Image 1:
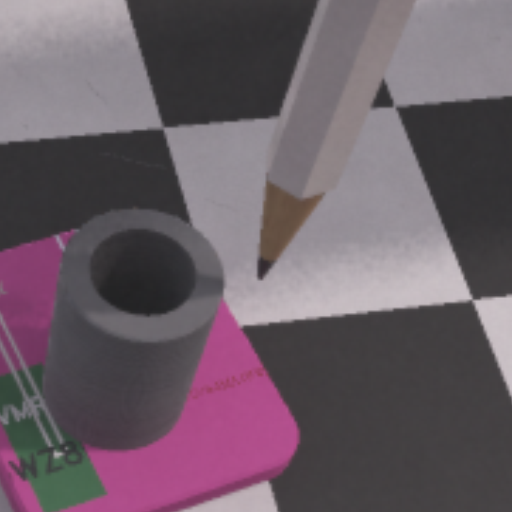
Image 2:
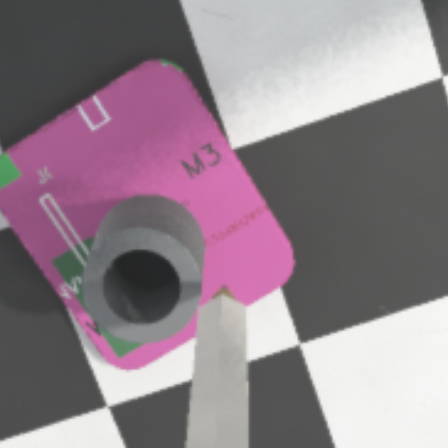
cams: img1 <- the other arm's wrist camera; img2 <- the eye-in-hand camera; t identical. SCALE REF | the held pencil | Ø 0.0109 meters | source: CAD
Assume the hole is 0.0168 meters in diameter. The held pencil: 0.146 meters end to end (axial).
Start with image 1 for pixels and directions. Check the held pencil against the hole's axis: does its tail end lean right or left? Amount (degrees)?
0 deg

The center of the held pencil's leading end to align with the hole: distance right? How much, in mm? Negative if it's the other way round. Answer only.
-17

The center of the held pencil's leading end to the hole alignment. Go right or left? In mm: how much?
Left, 17 mm
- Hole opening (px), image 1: [142, 271]
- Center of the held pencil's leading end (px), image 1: [260, 276]
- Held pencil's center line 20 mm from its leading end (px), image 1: [296, 183]
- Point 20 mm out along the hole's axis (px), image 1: [166, 178]
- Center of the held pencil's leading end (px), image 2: [224, 287]
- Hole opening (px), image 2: [141, 287]
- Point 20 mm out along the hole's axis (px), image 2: [135, 316]
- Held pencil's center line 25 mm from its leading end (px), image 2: [222, 323]
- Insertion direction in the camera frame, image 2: [-0.01, -0.41, 0.91]
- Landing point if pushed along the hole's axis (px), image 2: [224, 284]
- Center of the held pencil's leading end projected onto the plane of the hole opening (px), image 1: [256, 286]
